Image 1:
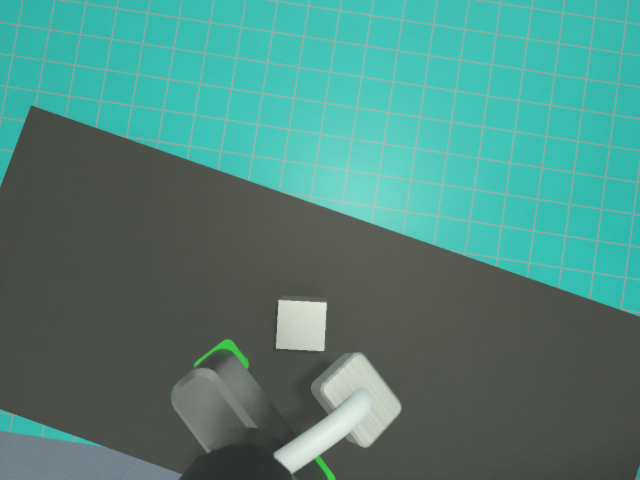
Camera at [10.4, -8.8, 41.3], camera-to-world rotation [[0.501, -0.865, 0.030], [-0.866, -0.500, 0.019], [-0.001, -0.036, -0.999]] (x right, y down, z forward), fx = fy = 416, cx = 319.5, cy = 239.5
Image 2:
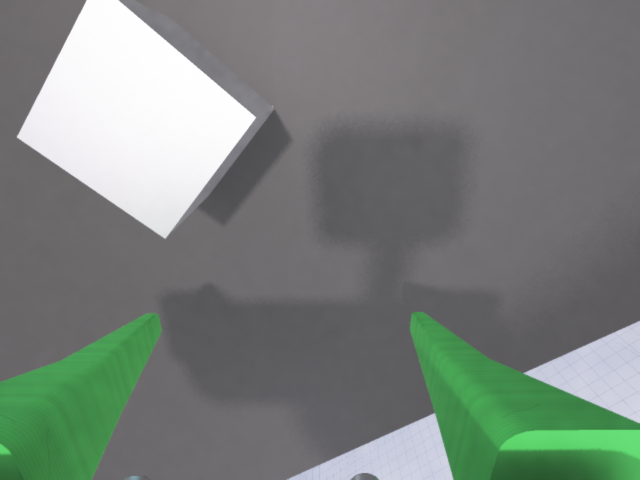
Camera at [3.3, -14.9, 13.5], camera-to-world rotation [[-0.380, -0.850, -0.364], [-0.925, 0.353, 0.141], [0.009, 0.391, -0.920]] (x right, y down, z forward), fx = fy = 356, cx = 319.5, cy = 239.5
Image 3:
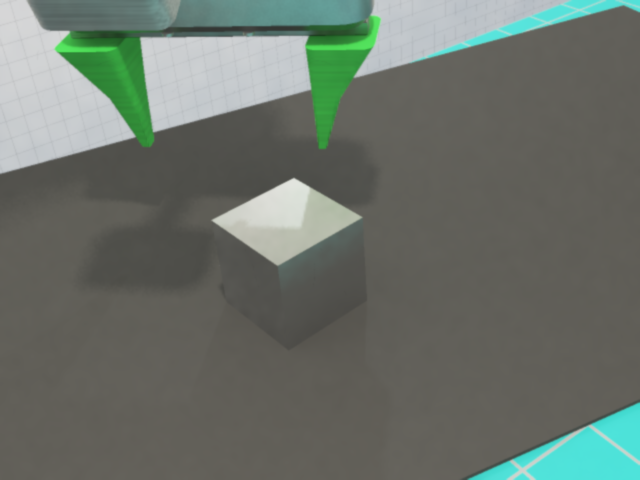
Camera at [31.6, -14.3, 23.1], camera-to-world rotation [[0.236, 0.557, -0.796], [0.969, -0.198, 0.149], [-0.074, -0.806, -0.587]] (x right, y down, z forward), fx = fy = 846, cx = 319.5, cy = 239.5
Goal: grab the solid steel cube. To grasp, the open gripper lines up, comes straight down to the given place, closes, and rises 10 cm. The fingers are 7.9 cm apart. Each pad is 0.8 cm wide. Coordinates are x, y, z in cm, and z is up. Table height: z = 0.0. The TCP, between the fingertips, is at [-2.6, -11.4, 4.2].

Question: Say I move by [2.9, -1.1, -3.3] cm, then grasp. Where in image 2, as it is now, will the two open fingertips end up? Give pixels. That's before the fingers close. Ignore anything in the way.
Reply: [180, 198] and [395, 198]

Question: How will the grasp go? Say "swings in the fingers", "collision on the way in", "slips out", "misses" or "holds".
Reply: collision on the way in
